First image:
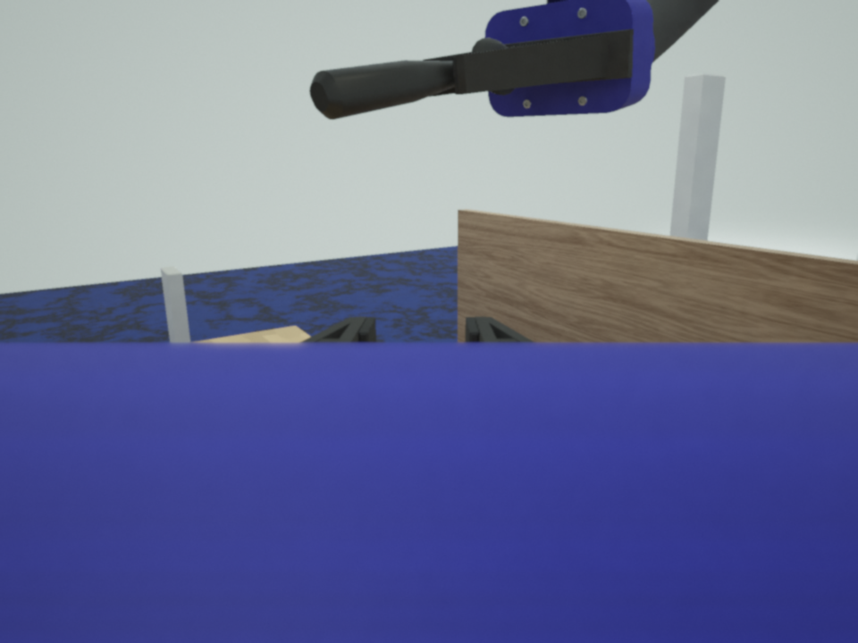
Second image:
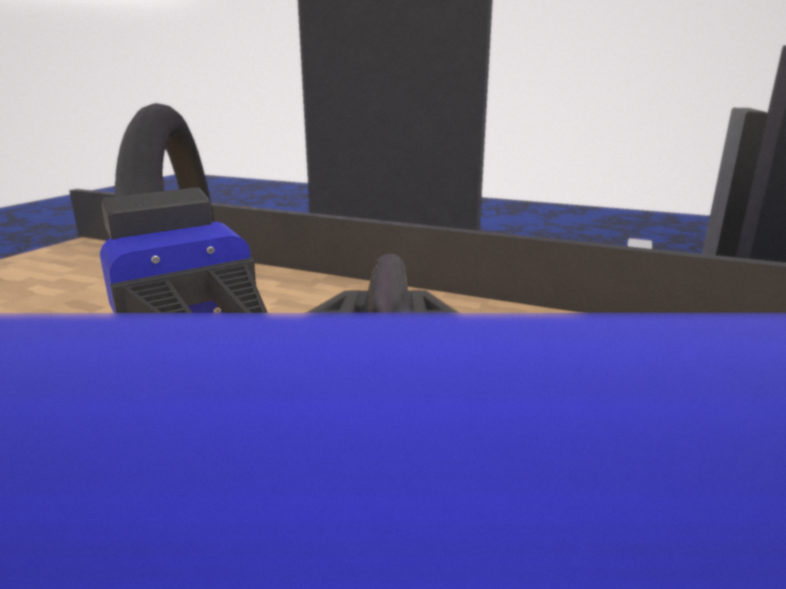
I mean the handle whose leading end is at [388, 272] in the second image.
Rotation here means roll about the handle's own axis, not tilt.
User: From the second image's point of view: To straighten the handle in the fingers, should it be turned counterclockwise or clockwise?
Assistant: counterclockwise
